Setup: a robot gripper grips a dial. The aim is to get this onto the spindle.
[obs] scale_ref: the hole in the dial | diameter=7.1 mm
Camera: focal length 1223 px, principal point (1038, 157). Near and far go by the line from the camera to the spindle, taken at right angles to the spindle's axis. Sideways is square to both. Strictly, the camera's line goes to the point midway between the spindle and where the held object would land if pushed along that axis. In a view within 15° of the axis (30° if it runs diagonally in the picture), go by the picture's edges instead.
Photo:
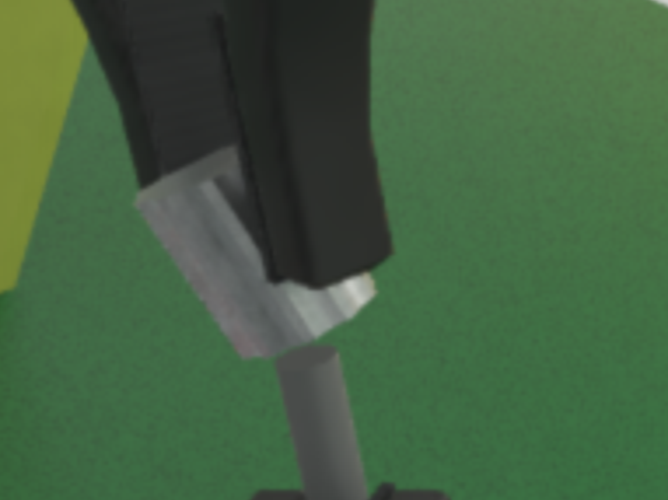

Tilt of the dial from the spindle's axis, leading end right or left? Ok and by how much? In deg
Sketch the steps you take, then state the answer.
Leading end at (309, 319)
20 mm back along its center line: (220, 183)
If it were straight, that would be at (277, 170)
The difference has a component of 58.6 px left
At about 9.84 px/mm, that's 58.6 / 9.84 = 6.0 mm
Its tail end leans asin(6.0 / 20) = 17° that way, so its leading end points right
Answer: right, 17 degrees

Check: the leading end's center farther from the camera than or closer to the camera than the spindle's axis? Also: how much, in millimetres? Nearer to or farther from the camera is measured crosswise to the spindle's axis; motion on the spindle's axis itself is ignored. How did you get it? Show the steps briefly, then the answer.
Leading end at (309, 319), spindle at (306, 356)
Gap along the axis ≈ 2.8 mm
Pushed straight on, it lands at (313, 338)
Its miss has a component of 15.9 px farther from the camera
Scale that way ≈ 3.24 px/mm
Offset = 15.9 / 3.24 = 4.9 mm
Answer: farther, 4.9 mm

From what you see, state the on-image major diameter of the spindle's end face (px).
65 px

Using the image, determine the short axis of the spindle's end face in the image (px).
23 px

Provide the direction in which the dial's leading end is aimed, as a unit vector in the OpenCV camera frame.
[0.30, 0.87, 0.40]

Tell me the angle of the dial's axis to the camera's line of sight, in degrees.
73 degrees

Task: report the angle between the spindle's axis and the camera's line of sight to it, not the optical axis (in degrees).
66 degrees
